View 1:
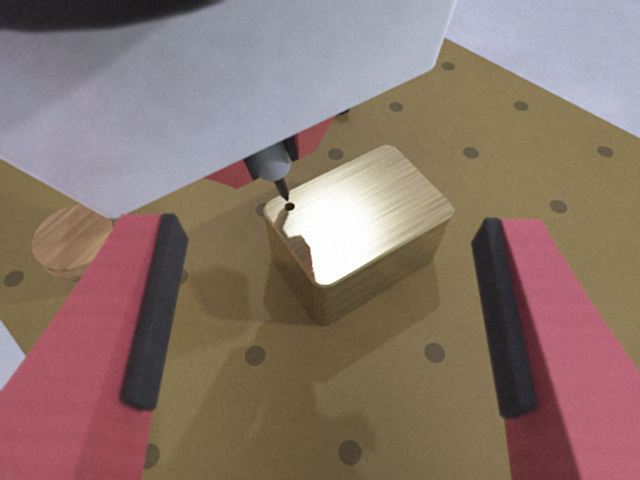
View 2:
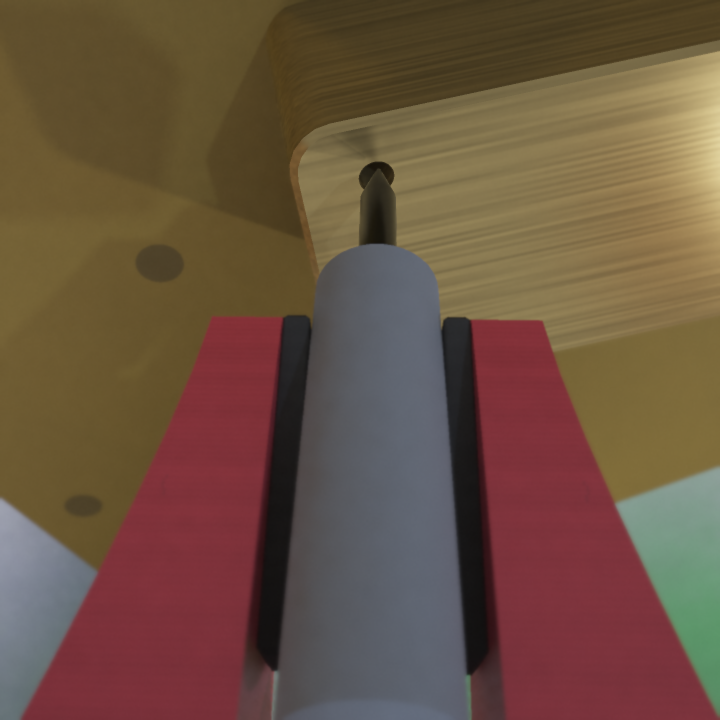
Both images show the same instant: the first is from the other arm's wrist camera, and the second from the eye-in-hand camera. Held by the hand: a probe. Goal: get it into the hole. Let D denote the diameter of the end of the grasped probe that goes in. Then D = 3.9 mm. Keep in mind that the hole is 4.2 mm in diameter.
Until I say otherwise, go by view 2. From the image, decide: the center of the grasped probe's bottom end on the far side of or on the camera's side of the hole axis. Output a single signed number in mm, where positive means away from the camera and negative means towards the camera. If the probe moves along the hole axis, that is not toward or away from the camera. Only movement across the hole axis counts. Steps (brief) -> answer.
View 2: tip at [378, 170], hole at [376, 177]
View 1: tip at [287, 201], hole at [289, 206]
Let g be the gap along the axis, d the offset away from view 2's camera, and s the offset to the right in view 2
s ≈ 0.5 mm
In view 2 it looks -0.6 mm out along the axis: 0.54 g + 0.84 d = -0.6
In view 1 it looks 2.1 mm out along the axis: 0.6 g - 0.65 d + 0.46 s = 2.1
Solving: g = 1.4 mm, d = -1.6 mm
So: -1.6
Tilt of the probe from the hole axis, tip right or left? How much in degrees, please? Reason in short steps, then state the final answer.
Tip at [378, 170]
50 mm back along its center line: [373, 553]
If it were straight, that would be at [504, 542]
The difference has a component of 126.4 px left
At about 14.28 px/mm, that's 126.4 / 14.28 = 8.9 mm
Its rear end leans asin(8.9 / 50) = 10° that way, so its tip points right
So: right, 10°
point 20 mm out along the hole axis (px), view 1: [286, 172]
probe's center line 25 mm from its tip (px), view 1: [271, 161]
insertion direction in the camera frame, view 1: [-0.01, 0.53, 0.84]
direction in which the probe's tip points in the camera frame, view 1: [0.16, 0.46, 0.88]
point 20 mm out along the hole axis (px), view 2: [411, 283]
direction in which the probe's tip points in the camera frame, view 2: [0.02, -0.70, 0.71]
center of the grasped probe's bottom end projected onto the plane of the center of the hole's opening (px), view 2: [376, 164]
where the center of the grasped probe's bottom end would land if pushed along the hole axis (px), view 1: [287, 203]
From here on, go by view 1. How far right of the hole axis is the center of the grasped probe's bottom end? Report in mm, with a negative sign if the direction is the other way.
-0.6
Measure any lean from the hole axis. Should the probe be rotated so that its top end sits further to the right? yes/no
yes
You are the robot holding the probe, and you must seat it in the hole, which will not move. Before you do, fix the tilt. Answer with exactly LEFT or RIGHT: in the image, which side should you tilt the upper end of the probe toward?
RIGHT
